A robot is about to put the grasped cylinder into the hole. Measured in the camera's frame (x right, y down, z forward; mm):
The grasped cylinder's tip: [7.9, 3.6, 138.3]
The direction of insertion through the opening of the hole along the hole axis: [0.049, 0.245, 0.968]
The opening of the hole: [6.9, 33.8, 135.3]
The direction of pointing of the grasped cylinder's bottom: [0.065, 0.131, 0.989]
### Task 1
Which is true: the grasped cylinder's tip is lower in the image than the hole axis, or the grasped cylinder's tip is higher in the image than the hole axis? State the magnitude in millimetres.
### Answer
30.0 mm higher
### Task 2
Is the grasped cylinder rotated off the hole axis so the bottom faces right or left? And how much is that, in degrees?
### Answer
1.0° right
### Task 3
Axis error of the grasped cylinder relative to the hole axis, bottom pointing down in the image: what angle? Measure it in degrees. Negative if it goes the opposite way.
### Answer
-6.6
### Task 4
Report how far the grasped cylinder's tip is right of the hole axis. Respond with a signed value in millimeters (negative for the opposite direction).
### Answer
1.3
